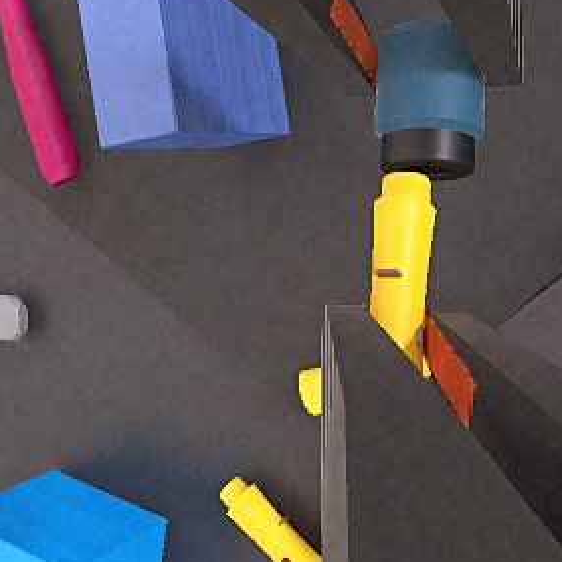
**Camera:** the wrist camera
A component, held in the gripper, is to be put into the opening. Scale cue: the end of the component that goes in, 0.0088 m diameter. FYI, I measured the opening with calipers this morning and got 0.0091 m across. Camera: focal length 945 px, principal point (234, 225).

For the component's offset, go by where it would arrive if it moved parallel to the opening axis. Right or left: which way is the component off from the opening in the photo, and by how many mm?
Left, 3.6 mm
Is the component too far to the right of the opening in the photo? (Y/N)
N
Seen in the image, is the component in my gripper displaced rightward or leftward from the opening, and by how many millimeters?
Leftward, 3.6 mm
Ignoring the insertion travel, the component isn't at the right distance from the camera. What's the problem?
It's too close to the camera.
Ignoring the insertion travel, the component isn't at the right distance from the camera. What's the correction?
Move it farther from the camera.
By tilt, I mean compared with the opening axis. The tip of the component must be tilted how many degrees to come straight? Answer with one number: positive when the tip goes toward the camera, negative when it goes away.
+10°
